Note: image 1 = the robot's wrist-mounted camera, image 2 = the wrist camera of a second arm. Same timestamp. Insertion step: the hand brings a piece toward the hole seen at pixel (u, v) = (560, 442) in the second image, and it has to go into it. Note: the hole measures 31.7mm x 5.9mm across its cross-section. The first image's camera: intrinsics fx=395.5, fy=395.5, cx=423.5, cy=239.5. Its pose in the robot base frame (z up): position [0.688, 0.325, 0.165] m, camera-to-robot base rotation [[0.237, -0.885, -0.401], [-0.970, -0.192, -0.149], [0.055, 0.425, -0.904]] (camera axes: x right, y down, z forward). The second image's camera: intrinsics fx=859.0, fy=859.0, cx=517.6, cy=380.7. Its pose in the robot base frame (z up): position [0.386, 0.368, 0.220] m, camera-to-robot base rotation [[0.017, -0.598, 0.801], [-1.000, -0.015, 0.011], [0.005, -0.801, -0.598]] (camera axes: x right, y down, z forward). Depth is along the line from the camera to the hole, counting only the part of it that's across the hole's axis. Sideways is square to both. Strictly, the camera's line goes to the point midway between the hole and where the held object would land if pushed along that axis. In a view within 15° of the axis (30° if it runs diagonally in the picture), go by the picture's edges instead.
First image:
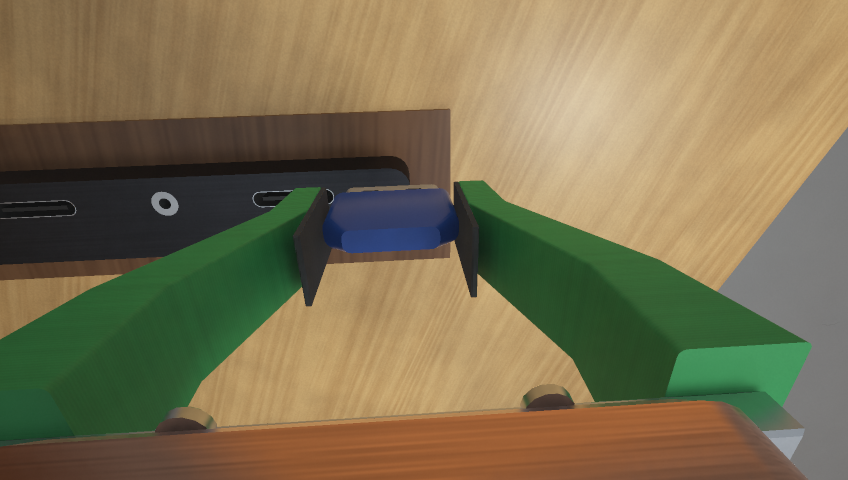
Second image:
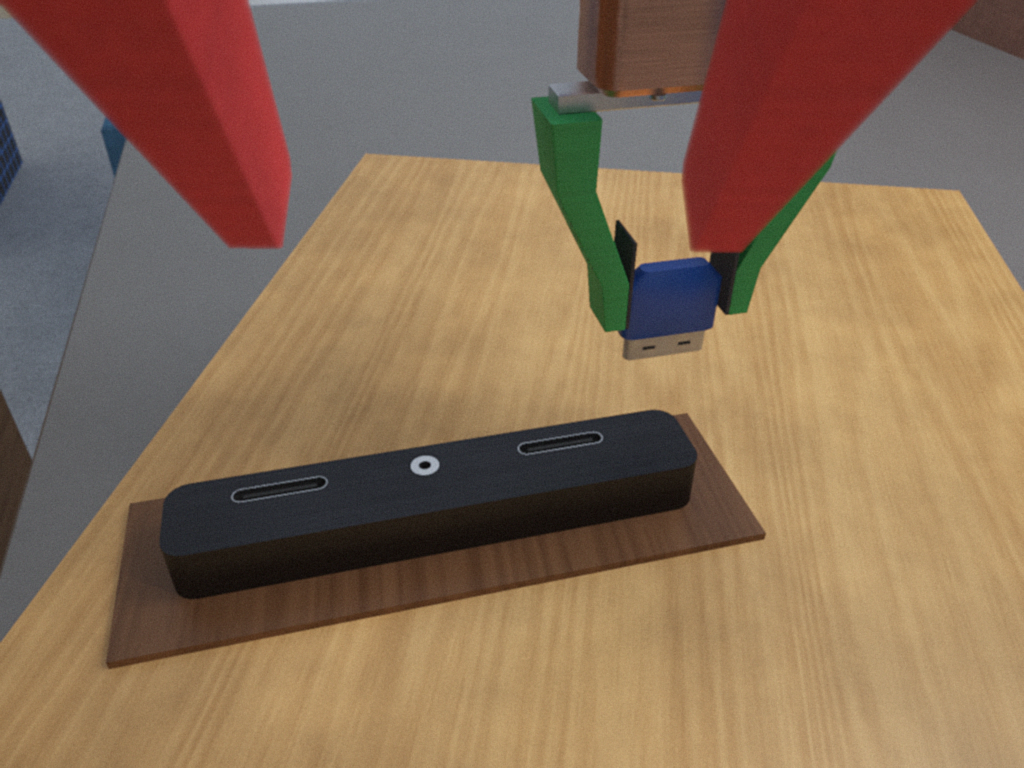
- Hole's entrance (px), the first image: (293, 198)
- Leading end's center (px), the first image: (392, 193)
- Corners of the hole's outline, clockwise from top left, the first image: (252, 192), (331, 189), (333, 203), (256, 206)
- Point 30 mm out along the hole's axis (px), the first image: (271, 227)
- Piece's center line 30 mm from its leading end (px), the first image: (391, 229)
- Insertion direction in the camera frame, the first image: [-0.05, -0.42, 0.90]
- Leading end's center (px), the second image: (662, 352)
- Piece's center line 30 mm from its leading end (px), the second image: (672, 280)
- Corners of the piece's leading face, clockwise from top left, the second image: (620, 353), (697, 342), (703, 350), (625, 361)
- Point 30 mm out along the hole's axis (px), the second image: (563, 377)
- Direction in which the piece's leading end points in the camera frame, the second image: [-0.01, 0.80, 0.60]
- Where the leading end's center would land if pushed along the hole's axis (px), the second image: (654, 410)
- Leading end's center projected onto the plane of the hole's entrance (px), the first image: (393, 171)

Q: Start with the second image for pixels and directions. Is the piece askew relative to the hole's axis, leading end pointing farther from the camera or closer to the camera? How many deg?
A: Closer, 0.1°

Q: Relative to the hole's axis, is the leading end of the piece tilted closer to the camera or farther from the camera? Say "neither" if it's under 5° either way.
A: neither

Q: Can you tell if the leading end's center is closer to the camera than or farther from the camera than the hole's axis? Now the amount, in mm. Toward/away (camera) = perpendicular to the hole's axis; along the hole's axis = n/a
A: Farther, 24.2 mm

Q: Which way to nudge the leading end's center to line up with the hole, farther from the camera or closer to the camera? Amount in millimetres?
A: Closer, 24.2 mm
